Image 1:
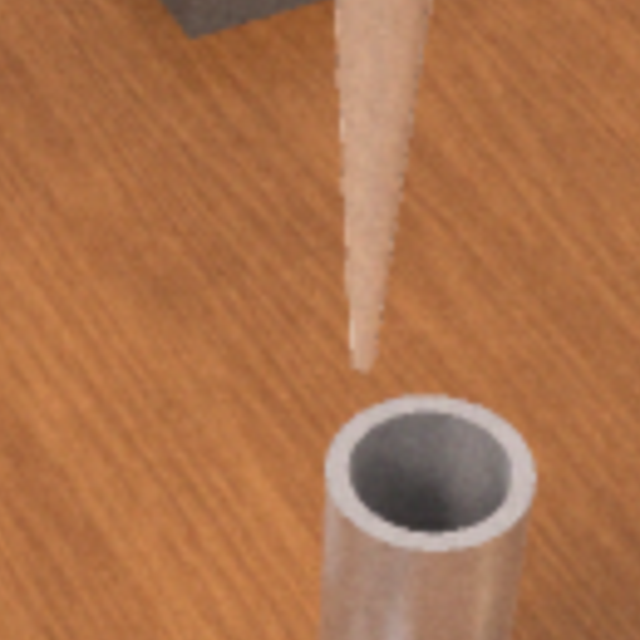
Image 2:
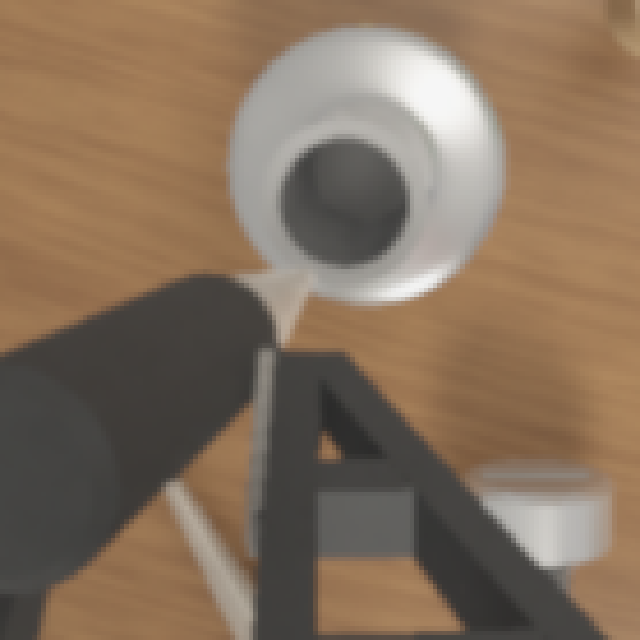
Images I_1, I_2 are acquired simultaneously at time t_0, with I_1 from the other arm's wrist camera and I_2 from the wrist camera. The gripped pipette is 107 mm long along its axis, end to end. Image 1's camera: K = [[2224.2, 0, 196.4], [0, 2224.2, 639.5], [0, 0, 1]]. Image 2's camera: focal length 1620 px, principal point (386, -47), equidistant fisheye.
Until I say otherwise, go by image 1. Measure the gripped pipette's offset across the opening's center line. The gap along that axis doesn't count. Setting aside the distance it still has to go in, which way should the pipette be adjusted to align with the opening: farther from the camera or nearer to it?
Farther
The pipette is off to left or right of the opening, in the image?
Left
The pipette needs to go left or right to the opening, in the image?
Right
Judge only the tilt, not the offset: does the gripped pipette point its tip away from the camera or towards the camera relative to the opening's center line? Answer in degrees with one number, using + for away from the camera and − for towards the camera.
-4
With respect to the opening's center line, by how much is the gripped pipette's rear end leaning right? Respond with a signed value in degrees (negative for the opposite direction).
0
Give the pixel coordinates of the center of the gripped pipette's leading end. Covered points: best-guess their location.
(362, 364)
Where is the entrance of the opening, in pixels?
(430, 470)
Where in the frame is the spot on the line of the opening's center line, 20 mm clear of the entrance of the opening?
(445, 318)
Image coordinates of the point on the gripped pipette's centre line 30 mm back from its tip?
(378, 76)
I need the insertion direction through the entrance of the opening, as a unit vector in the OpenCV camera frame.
[0.02, 0.62, 0.79]
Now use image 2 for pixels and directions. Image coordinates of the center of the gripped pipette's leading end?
(305, 278)
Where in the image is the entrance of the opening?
(344, 202)
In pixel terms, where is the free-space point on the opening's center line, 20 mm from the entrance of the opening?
(333, 220)
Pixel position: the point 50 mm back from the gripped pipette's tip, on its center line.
(222, 335)
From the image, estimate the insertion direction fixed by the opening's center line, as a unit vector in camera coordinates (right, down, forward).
[0.03, 0.06, 1.00]
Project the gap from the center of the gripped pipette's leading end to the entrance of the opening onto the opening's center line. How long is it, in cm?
1.64 cm
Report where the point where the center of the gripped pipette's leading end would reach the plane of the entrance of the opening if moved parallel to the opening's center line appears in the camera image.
(316, 258)
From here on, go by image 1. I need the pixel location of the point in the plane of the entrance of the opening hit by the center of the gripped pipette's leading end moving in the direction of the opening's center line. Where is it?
(355, 487)
